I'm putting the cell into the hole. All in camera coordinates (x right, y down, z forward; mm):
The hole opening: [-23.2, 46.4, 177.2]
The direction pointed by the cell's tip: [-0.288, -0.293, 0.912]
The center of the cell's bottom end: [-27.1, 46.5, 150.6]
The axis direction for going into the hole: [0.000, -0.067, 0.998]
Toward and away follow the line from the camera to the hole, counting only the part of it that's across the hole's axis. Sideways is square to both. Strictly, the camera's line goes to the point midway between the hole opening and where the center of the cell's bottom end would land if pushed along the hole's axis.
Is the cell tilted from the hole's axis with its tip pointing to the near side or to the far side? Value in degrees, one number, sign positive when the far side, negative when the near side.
-6

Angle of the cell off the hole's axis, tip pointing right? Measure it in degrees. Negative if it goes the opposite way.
-21

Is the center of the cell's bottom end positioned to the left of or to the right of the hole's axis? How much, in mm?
4.3 mm left
